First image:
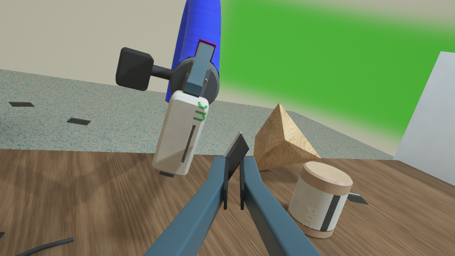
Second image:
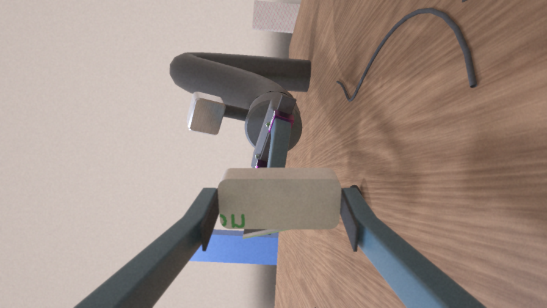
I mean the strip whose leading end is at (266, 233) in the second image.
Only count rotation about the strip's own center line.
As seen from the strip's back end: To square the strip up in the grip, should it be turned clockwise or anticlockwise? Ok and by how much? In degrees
31° anticlockwise

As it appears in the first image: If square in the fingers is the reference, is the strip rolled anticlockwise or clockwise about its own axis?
clockwise

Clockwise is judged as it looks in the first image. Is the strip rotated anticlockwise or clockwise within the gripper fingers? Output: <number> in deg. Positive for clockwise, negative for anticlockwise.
31
